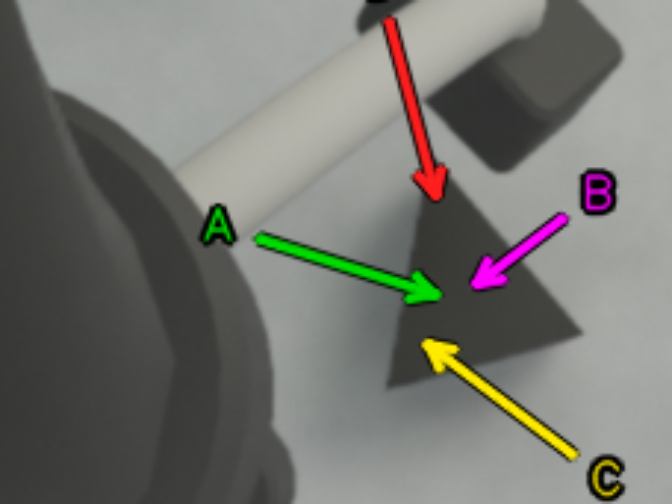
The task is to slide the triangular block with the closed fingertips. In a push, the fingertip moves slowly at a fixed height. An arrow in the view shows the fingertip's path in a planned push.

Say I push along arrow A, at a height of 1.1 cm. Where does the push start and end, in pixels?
From (259, 238) to (435, 294)

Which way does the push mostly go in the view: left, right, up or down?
right

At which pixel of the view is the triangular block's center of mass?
(462, 298)

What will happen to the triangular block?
It slides along with almost no turn.
